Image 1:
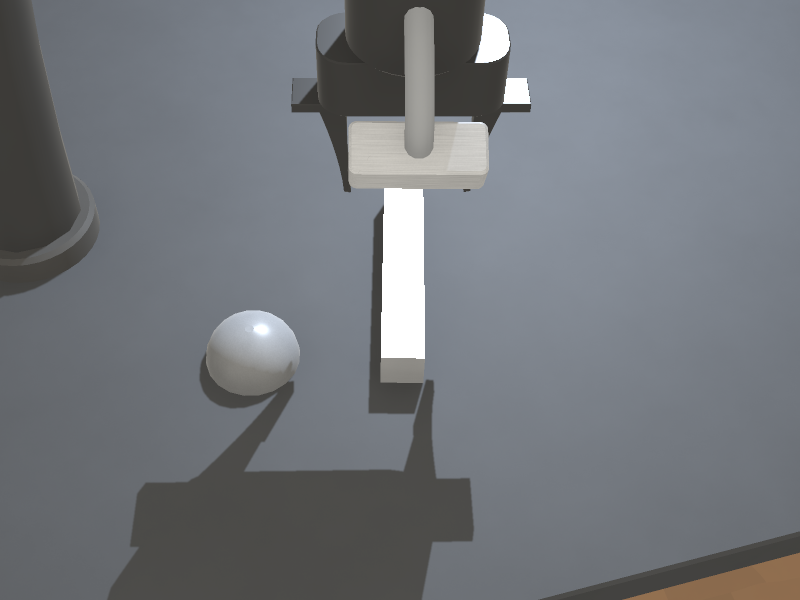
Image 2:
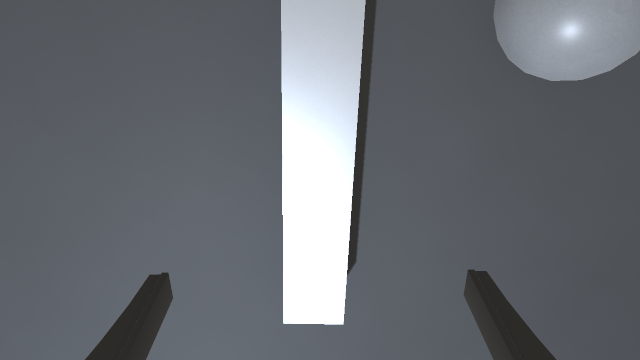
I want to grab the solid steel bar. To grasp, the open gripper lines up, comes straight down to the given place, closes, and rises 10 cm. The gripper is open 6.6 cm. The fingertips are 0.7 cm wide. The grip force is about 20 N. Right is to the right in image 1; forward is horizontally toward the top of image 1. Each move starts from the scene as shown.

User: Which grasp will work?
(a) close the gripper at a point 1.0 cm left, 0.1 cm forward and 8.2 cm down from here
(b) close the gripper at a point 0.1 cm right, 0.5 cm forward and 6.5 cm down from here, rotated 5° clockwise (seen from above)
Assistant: (a)

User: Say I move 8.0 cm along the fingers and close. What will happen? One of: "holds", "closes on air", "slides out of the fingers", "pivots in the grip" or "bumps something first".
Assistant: holds

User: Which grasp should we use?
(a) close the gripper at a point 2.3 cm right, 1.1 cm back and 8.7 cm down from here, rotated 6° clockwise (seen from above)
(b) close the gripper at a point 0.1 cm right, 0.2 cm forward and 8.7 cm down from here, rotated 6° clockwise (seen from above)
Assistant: (b)

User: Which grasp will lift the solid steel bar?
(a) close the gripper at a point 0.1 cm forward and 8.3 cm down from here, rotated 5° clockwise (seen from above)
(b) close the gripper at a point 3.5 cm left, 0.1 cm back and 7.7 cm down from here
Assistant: (a)
